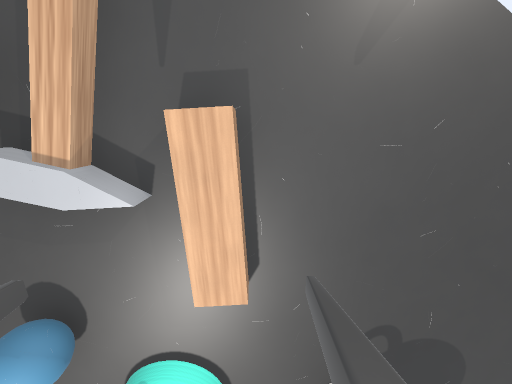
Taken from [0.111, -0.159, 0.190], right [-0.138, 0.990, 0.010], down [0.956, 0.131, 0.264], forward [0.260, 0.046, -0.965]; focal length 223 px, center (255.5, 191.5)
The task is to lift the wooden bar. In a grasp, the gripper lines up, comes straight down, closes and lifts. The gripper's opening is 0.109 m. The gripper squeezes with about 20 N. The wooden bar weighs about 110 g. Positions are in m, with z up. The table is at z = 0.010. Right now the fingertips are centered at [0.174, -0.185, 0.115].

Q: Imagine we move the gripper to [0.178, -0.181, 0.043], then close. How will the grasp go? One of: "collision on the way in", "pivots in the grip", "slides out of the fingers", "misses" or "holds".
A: misses

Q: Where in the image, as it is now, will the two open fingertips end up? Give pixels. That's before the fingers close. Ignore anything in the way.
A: [133, 224] and [287, 222]

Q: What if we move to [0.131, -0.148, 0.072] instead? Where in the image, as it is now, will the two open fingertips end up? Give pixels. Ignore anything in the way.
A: [167, 173] and [371, 171]

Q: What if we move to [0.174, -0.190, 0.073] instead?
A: [89, 237] and [281, 234]

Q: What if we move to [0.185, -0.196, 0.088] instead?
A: [59, 267] and [269, 264]
